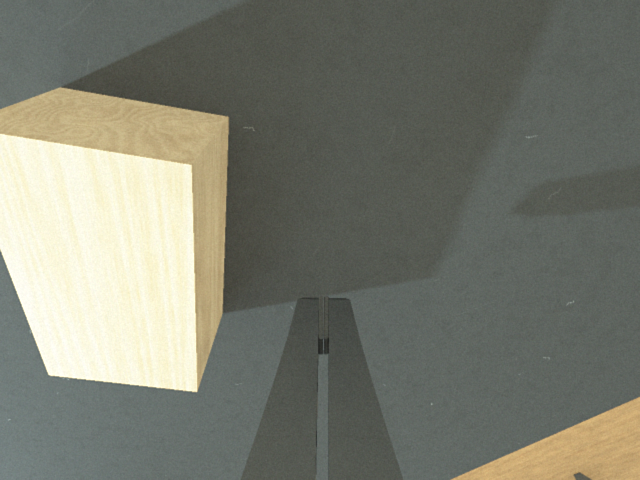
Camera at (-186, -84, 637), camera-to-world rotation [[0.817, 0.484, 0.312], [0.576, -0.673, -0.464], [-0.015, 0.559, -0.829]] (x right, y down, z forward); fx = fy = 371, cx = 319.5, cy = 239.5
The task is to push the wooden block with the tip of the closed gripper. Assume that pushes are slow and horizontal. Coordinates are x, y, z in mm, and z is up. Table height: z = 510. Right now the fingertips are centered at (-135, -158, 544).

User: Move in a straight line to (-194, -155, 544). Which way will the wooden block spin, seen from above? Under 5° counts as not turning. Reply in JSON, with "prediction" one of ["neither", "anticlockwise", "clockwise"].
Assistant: {"prediction": "anticlockwise"}

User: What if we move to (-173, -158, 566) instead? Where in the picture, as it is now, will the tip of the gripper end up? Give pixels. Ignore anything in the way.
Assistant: (204, 299)

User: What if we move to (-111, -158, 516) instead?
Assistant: (369, 281)

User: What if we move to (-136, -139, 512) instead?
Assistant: (349, 218)
